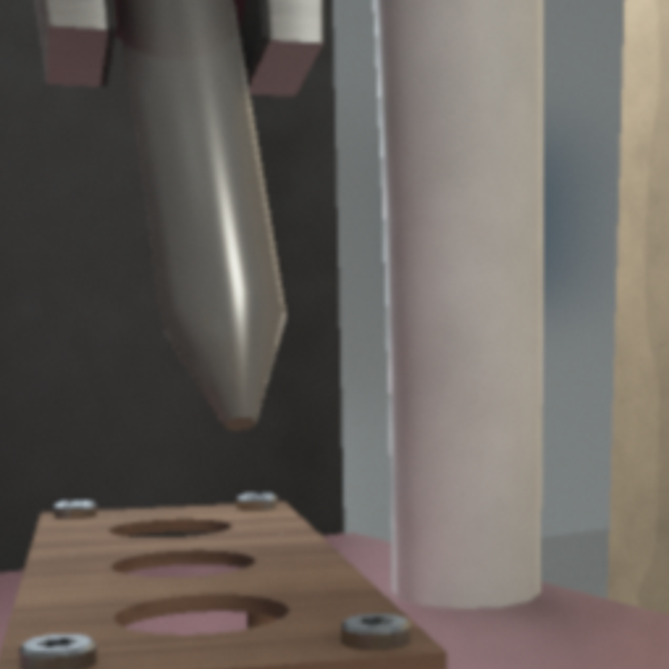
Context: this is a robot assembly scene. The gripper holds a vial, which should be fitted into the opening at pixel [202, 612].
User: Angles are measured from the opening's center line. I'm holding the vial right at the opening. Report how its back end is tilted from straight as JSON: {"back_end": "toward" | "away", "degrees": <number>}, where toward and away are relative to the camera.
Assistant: {"back_end": "away", "degrees": 28}
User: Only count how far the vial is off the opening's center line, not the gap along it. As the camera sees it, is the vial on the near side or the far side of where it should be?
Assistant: the far side
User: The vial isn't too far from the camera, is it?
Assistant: Yes, it is.
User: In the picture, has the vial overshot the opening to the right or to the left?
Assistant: It has overshot to the right.
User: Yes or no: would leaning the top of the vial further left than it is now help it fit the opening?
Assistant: no
